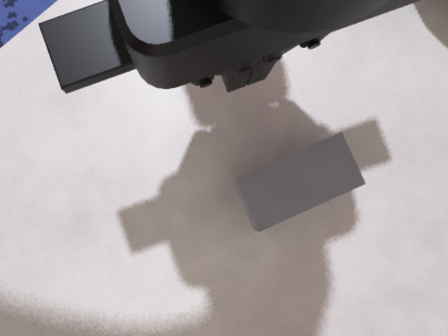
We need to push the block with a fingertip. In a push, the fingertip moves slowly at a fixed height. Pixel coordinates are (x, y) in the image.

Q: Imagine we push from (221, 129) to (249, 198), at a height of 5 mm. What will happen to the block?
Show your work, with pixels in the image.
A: In the image, it goes mostly down.
The center of mass is at (295, 183).
The push's line passes left of the center of mass.
Pushing down, left of the center of mass, turns it counterclockwise.
Answer: It slides, and turns counterclockwise by about 25° (seen from above).
